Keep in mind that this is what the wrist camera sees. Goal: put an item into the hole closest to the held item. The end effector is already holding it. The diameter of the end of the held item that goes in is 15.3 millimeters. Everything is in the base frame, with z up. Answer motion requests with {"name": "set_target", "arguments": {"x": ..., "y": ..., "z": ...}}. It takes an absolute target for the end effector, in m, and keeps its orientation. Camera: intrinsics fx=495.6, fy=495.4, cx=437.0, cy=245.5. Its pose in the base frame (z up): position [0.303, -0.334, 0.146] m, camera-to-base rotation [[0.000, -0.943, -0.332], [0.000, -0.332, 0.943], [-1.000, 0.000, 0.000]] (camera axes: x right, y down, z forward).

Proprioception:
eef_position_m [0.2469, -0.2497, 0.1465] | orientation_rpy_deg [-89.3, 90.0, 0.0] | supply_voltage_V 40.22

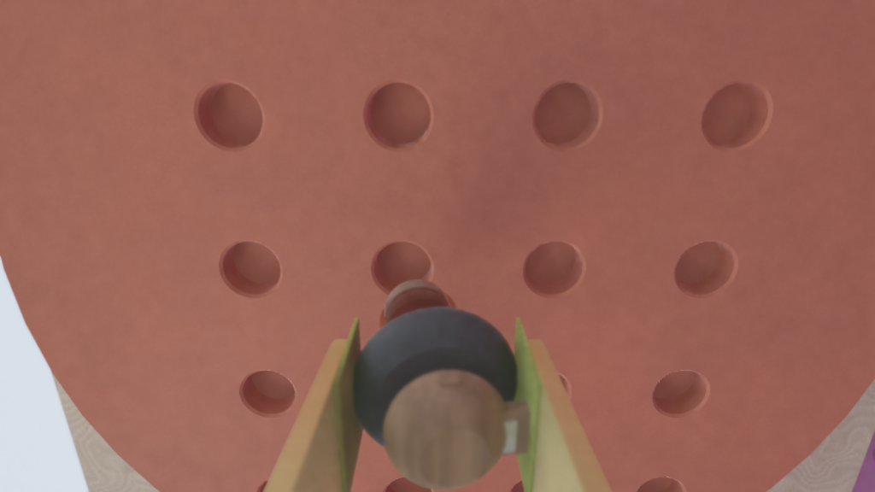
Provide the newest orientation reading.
[-89.3, 90.0, 0.0]

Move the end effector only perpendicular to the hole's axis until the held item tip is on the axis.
{"name": "set_target", "arguments": {"x": 0.2495, "y": -0.2497, "z": 0.1508}}
